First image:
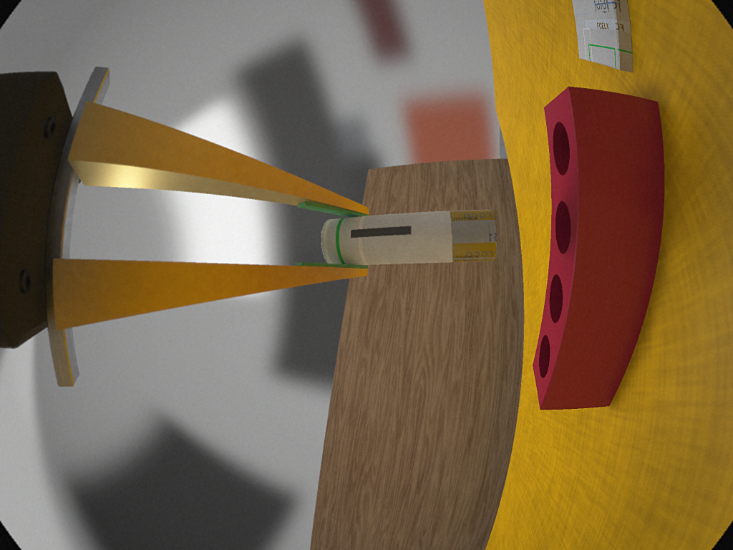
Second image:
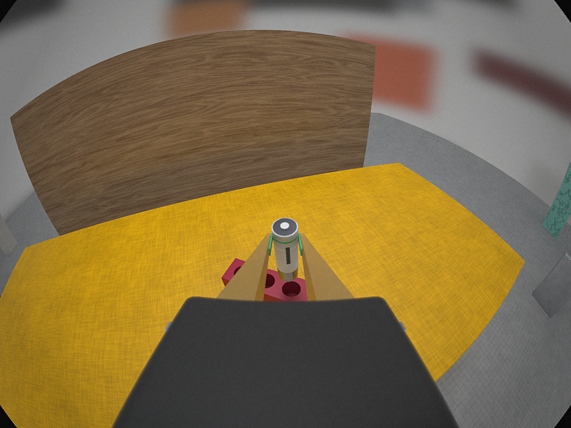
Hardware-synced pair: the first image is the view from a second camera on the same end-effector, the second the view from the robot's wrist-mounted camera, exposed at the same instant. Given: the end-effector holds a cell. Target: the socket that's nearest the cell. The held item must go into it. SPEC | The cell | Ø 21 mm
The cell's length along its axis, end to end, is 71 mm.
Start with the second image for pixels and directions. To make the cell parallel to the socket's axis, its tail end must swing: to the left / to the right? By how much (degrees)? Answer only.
2 degrees right
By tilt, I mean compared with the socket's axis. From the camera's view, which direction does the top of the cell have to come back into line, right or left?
Right
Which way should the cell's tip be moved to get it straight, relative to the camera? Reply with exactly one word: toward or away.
toward
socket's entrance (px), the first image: (562, 227)
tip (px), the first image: (492, 235)
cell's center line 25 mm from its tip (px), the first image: (432, 237)
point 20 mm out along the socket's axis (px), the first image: (517, 226)
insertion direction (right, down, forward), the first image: [0.92, 0.01, -0.38]
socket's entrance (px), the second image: (291, 288)
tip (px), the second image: (288, 273)
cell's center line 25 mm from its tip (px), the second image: (287, 259)
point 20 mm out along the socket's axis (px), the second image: (291, 278)
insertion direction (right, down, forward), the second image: [0.02, 0.80, 0.60]
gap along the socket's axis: 0.0310 m
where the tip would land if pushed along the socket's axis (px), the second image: (288, 289)
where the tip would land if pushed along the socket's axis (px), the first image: (563, 235)
